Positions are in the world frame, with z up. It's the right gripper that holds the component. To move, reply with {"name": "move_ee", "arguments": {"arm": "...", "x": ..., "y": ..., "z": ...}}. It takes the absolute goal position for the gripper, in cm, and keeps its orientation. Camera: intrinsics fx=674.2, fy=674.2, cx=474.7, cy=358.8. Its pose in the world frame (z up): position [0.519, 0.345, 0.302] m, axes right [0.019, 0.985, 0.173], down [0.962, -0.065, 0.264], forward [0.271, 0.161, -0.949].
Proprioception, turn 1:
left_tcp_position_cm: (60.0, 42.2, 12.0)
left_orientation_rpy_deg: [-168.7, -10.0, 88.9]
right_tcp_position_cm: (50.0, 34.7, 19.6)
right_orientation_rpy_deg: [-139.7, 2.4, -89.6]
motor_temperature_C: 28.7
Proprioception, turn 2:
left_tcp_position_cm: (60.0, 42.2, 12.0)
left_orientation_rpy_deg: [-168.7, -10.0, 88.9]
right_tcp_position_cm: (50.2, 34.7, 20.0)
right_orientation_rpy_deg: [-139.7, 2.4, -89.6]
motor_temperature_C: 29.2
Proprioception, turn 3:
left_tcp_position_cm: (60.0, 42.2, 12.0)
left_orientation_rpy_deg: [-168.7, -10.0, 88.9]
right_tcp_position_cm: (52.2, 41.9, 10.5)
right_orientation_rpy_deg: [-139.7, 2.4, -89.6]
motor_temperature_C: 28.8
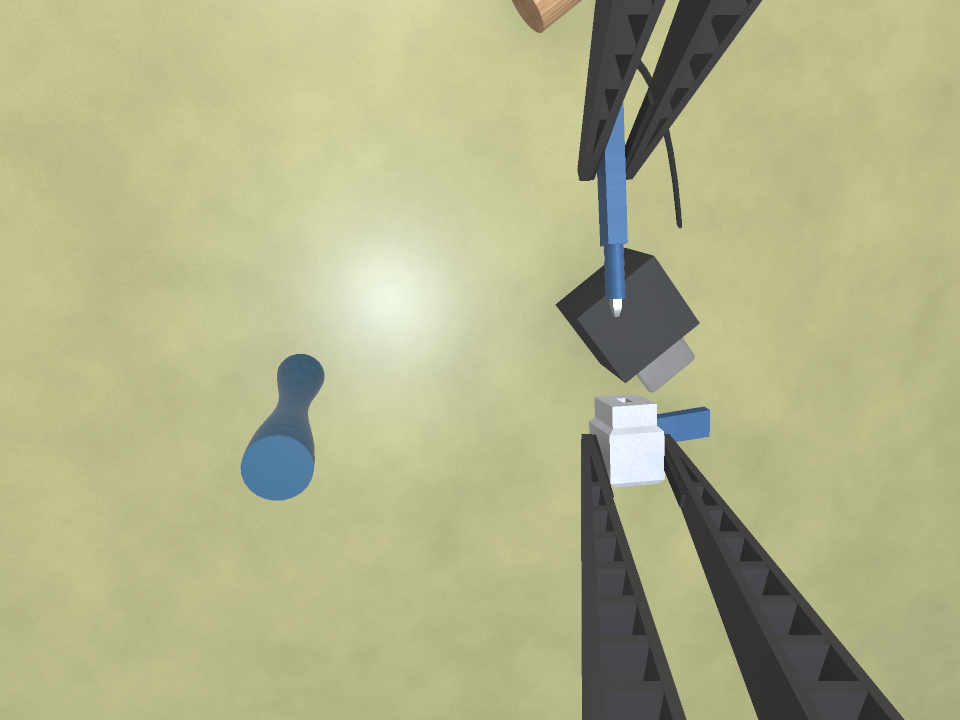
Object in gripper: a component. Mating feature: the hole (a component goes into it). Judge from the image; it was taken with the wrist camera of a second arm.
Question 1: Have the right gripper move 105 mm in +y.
{"name": "move_ee", "arguments": {"arm": "right", "x": 52.2, "y": 52.4, "z": 10.5}}
